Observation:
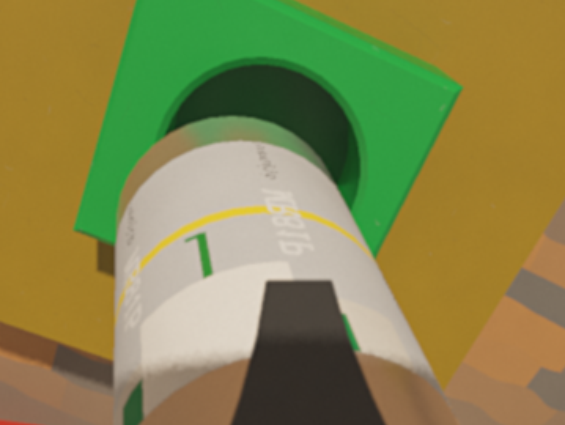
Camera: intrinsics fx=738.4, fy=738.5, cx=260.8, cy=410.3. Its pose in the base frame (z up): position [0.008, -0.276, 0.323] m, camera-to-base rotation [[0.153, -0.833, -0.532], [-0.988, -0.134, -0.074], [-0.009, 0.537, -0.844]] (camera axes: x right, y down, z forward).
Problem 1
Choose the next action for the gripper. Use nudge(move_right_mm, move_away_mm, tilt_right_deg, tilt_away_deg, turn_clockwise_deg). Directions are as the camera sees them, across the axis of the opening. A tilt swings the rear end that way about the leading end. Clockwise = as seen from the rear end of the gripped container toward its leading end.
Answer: nudge(6.8, -5.0, -9, -7, 0)

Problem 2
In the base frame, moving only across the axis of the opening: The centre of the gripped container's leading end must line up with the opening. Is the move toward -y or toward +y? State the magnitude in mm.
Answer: -y, 7 mm

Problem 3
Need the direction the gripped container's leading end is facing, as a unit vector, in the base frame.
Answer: [0.12, 0.17, -0.98]

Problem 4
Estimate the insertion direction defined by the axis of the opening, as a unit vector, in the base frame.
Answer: [0.00, 0.00, -1.00]

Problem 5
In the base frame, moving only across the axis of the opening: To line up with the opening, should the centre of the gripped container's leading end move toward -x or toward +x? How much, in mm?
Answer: +x, 5 mm
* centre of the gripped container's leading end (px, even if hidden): (228, 226)
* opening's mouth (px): (260, 175)
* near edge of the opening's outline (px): (271, 66)
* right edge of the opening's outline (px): (359, 186)
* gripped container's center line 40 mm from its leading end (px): (250, 317)
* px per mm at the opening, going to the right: 3.7
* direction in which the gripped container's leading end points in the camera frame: [-0.14, -0.65, 0.75]
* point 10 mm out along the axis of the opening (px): (259, 185)

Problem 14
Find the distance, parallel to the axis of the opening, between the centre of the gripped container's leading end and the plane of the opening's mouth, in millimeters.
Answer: Can't tell exactly from nearly end-on: about 17 to 39 mm. A side view would settle it.
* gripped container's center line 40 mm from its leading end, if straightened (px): (219, 292)
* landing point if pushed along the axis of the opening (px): (233, 191)
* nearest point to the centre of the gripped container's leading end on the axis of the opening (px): (258, 209)
